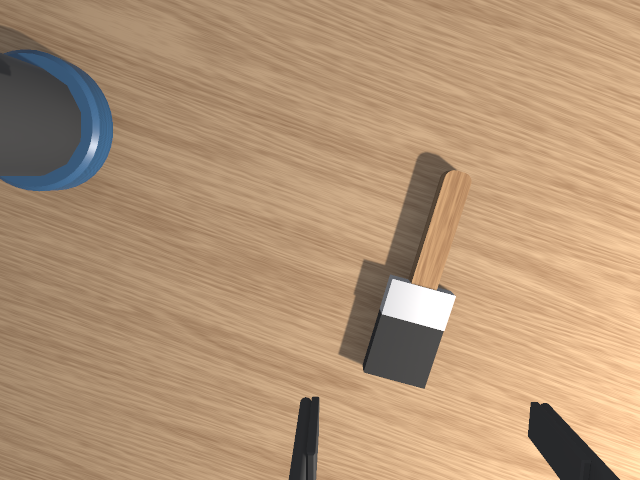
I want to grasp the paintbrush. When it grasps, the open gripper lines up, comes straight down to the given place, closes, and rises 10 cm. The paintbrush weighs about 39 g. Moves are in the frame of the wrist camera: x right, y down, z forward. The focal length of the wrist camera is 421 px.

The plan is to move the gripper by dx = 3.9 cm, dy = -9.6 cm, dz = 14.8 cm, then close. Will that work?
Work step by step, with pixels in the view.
Open fingertips: (378, 180) and (477, 181)
Their height above the table: 0.7 cm
Way in: clear.
The fingers overlap it by 0.5 cm from their tips.
Width at the pads: 1.8 cm
Once gripped, the pads press on it head-on.
Weight: about 39 g
Center of mass: (419, 295), 8.2 cm horizontally from the middle of where it's gripped
The pads can hold that.
Answer: Yes
